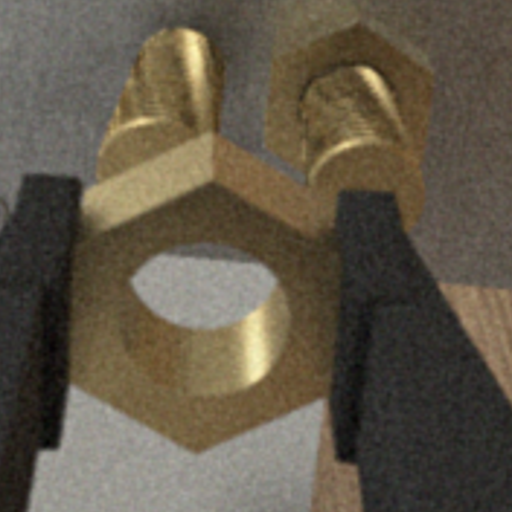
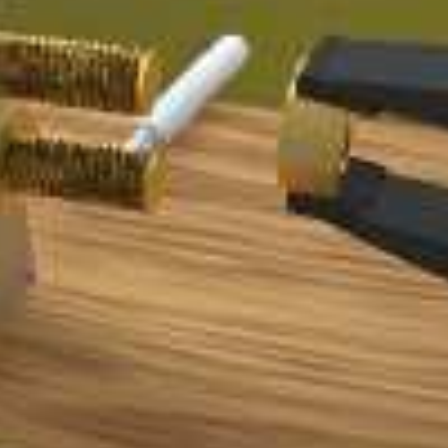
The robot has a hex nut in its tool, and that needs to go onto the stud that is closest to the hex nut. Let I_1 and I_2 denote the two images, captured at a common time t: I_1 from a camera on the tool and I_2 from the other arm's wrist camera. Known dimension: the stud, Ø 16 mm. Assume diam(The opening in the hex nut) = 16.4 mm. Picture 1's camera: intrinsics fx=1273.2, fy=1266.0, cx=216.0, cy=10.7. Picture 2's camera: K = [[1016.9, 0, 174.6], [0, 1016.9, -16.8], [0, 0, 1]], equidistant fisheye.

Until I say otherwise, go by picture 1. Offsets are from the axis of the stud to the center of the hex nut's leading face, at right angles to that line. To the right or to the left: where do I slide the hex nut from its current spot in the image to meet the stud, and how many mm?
To the left, 7.6 mm
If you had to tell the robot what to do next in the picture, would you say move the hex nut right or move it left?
I'd say move it left.
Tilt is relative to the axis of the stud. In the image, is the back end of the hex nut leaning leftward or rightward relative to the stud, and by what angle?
Rightward, 3°
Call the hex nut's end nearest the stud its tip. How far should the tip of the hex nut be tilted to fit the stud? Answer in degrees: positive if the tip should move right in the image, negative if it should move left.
+3°
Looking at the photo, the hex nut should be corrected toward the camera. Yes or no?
No
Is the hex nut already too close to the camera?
Yes
